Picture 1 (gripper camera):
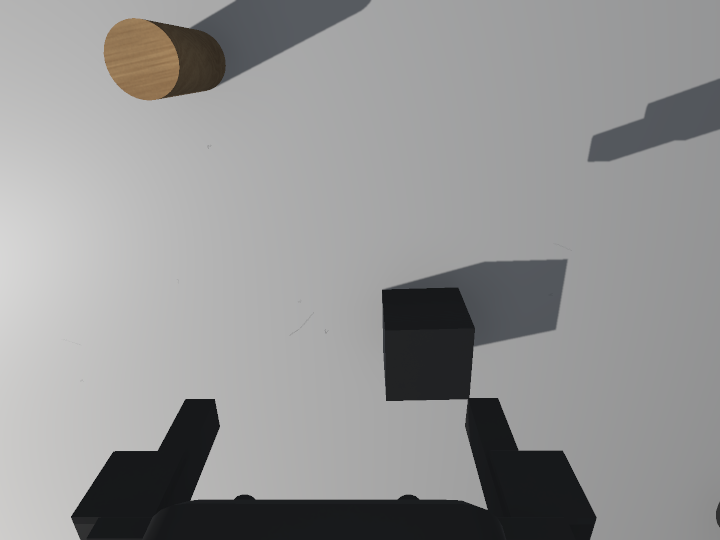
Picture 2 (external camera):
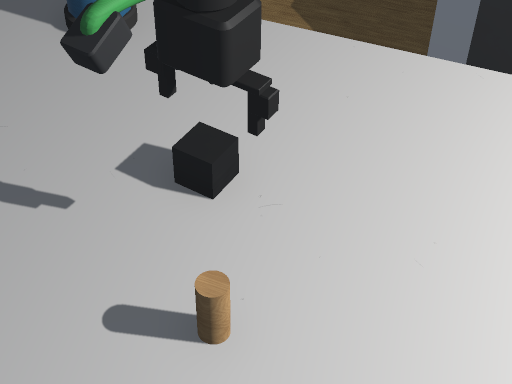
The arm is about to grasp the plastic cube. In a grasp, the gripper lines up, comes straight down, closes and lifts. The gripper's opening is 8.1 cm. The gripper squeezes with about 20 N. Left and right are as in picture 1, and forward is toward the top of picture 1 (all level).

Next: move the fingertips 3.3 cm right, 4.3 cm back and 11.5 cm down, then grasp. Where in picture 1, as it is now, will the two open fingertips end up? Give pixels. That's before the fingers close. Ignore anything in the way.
(339, 332) and (475, 331)

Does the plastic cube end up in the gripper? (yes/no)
yes

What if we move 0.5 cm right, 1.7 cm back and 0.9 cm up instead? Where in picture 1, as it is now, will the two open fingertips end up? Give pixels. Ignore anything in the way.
(231, 471) and (480, 471)

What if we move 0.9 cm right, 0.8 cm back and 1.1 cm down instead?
(256, 407) and (484, 406)

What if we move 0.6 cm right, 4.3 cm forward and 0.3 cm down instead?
(221, 289) and (498, 287)

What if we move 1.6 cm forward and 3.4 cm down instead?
(239, 314) and (451, 313)

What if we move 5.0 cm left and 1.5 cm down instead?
(92, 381) and (317, 380)

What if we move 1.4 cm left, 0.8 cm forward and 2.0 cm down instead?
(192, 355) and (417, 354)
